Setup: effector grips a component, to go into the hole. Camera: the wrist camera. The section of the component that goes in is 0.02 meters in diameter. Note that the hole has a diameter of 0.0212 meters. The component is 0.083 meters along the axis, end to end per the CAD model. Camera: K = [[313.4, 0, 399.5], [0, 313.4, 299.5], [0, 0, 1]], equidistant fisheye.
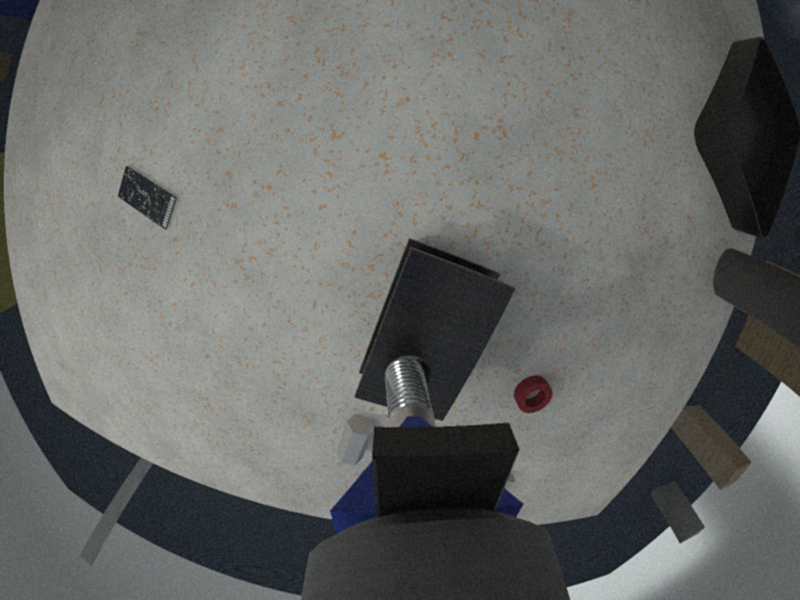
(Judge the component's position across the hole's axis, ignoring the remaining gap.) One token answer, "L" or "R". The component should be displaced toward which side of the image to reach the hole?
R
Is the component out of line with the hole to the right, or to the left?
left
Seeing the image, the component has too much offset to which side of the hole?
The left
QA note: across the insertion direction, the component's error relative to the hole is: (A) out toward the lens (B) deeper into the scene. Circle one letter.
A
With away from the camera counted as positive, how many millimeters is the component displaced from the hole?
-1.7 mm
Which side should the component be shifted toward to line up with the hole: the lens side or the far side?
the far side
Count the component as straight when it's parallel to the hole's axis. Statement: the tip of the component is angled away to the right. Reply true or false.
false
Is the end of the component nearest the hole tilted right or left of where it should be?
left
